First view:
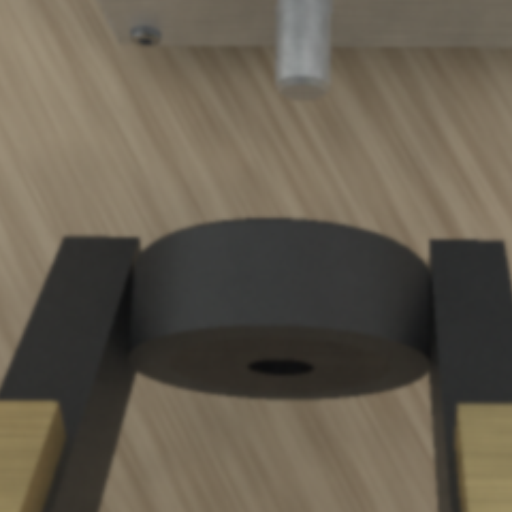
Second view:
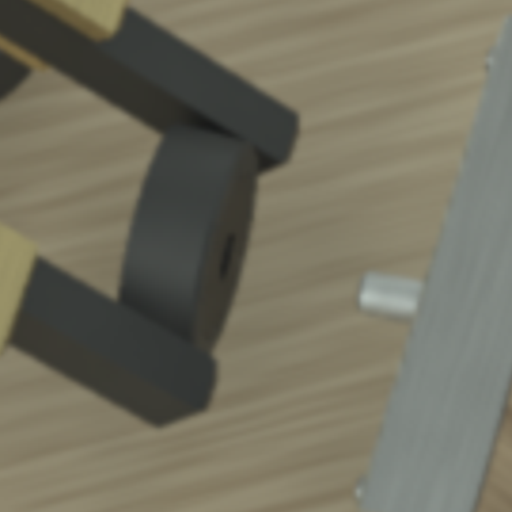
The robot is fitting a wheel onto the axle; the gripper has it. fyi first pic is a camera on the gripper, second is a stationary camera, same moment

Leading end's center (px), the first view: (284, 270)
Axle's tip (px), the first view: (302, 92)
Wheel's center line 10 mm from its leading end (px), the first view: (281, 345)
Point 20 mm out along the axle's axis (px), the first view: (300, 239)
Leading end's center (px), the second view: (226, 256)
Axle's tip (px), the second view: (362, 291)
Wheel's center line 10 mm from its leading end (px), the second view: (167, 241)
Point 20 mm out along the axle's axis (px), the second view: (244, 268)
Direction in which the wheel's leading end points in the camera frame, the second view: [0.97, 0.25, -0.01]
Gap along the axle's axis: 23.8 mm
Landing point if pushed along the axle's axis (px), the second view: (366, 284)
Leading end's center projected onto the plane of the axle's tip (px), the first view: (287, 95)
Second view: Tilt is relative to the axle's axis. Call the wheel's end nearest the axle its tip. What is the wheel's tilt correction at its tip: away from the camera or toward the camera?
The tip needs 5° toward the camera.
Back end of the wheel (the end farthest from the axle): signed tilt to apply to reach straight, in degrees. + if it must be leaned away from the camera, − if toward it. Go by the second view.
5°
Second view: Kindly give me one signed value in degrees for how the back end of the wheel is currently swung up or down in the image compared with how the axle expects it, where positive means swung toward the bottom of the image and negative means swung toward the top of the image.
-3°
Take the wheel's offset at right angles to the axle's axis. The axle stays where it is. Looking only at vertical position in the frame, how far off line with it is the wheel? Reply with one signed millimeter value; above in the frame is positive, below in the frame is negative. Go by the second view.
+1.4 mm
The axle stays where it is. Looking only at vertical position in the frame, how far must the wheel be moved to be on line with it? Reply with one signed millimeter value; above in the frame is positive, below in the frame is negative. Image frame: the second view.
-1.4 mm
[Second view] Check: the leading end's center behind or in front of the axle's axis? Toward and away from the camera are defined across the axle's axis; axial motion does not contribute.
Behind
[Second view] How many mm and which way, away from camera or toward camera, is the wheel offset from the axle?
2.0 mm away from the camera.
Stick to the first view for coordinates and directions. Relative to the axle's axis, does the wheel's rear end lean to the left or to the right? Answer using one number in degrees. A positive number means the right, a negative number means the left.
-1
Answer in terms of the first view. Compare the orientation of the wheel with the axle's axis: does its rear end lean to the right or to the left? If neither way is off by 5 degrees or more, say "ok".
ok
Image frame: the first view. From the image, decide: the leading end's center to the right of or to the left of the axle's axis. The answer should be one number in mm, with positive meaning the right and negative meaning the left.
-2.1
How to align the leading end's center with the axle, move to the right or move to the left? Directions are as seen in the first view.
Right
